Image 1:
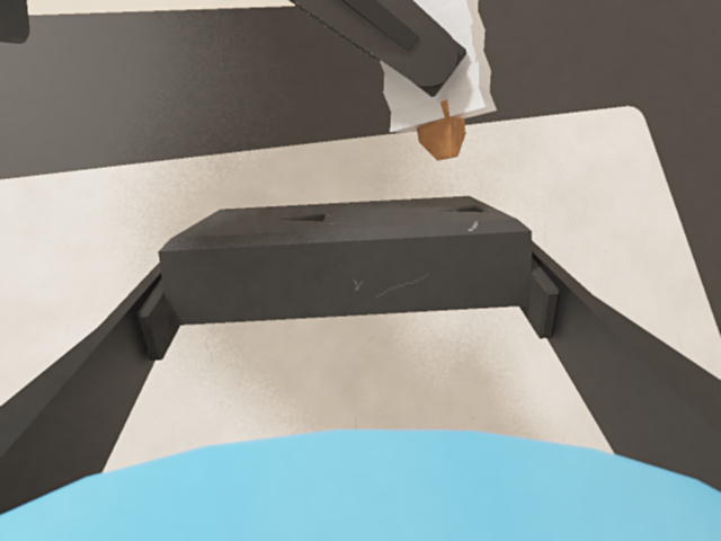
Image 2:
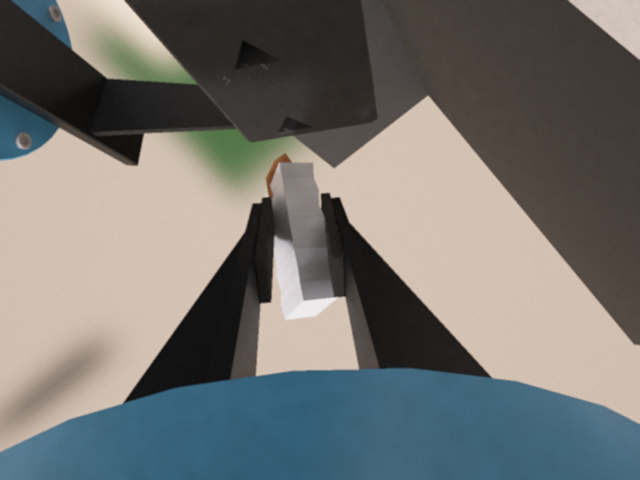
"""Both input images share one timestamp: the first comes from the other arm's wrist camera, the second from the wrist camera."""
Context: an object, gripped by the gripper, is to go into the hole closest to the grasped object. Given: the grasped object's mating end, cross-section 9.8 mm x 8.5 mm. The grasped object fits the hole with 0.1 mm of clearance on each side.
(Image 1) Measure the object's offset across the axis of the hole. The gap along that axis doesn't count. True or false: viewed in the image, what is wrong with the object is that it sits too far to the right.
False
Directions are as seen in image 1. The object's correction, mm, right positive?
3.7 mm
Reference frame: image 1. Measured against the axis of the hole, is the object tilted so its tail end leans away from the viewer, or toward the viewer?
away
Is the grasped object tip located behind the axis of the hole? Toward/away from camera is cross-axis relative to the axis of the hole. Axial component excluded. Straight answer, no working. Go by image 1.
no
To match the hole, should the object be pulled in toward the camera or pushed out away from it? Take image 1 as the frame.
Pushed out
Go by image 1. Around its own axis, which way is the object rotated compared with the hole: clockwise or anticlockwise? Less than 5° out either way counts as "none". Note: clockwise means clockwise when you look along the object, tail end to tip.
clockwise
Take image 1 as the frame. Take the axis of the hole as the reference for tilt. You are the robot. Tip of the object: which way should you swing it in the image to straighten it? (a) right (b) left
b
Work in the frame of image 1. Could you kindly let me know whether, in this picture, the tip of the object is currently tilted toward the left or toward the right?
The tip is tilted toward the right.
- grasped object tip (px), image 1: (448, 158)
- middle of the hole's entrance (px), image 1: (467, 209)
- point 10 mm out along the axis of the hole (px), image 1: (467, 160)
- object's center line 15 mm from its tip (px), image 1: (436, 80)
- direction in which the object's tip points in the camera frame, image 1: [0.18, 0.97, 0.13]
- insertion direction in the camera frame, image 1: [0.05, 0.97, 0.25]
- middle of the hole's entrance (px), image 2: (292, 126)
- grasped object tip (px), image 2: (283, 157)
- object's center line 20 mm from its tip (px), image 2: (295, 226)
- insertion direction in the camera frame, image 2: [-0.08, -0.97, 0.21]
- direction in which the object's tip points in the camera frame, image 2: [-0.18, -0.92, 0.36]
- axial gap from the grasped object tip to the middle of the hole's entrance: 10.6 mm
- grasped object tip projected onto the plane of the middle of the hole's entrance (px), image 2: (280, 121)
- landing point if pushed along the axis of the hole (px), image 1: (449, 211)
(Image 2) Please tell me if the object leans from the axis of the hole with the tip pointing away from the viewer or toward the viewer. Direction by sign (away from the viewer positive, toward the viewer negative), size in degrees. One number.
9
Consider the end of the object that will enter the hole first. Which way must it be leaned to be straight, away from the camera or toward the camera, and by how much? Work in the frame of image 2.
Toward the camera, 9°
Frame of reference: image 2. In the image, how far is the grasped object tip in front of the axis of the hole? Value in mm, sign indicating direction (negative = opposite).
3.7
